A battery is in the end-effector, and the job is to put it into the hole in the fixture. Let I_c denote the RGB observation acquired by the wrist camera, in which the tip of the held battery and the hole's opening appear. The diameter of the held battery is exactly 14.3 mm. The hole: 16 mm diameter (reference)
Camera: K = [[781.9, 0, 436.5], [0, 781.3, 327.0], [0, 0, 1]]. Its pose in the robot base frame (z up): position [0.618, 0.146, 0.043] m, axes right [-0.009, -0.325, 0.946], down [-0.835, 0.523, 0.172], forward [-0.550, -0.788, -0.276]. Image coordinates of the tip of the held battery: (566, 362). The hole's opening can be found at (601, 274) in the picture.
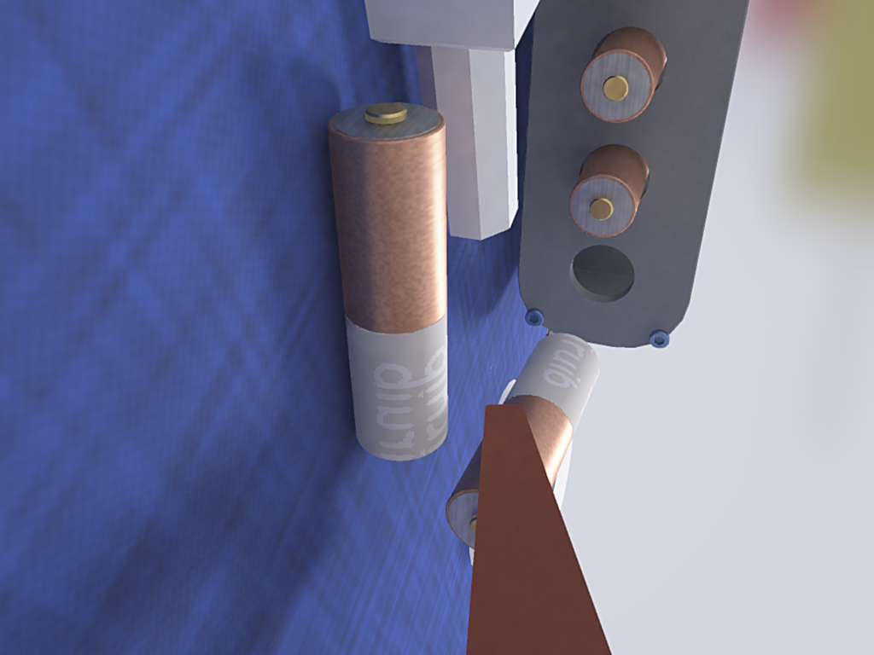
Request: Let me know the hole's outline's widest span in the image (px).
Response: 65

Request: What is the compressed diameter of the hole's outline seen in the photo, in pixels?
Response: 57

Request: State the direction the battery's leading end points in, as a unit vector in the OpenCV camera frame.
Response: [0.38, -0.48, 0.79]

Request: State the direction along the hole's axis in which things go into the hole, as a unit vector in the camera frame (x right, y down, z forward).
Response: [0.33, -0.50, 0.80]

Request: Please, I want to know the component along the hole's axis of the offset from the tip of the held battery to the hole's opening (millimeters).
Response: 40

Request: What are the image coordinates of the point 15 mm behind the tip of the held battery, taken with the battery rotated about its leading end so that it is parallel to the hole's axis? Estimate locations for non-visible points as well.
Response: (551, 403)

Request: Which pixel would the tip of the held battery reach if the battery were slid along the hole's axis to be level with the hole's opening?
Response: (596, 276)

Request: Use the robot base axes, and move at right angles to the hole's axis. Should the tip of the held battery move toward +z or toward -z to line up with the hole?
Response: +z

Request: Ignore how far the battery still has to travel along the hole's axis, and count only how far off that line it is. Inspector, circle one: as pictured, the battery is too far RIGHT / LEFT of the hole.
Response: Left

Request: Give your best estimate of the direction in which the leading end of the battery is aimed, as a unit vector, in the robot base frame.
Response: [-0.04, -1.00, 0.06]

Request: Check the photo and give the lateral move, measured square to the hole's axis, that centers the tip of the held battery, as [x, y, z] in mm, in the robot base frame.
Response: [0.7, 0.0, 1.1]

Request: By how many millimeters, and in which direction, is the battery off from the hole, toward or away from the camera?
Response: 1 mm away from the camera

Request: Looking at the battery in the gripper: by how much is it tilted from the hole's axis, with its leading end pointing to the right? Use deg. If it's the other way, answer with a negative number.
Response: 3.6

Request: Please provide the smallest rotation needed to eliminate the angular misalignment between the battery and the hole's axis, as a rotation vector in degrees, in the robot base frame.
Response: [4, 0, 1]
